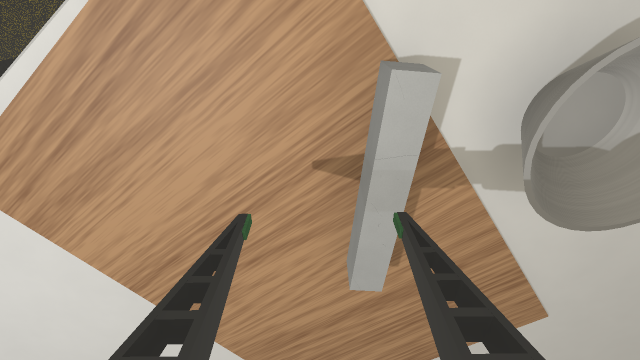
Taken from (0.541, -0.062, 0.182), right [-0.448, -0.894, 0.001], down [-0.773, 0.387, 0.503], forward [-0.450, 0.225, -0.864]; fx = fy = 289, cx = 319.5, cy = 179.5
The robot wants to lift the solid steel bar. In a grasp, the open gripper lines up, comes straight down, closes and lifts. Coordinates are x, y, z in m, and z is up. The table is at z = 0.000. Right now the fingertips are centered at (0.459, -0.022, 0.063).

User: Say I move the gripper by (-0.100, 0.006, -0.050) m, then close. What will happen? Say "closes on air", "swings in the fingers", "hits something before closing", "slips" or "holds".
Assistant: swings in the fingers

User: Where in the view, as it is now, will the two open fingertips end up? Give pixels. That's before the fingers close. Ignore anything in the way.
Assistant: (325, 269) and (413, 268)

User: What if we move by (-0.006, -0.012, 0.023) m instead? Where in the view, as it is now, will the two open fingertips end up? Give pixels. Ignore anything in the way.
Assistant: (270, 249) and (434, 247)

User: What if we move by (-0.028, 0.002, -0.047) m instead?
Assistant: (284, 206) and (388, 204)

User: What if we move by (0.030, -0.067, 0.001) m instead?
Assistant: (347, 110) and (523, 108)

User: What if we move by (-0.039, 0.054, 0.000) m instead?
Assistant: (213, 293) and (331, 292)

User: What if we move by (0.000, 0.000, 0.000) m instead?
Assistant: (252, 218) and (393, 216)

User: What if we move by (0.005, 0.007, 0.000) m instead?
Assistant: (235, 215) and (377, 213)

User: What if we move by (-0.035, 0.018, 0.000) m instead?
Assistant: (258, 272) and (383, 270)
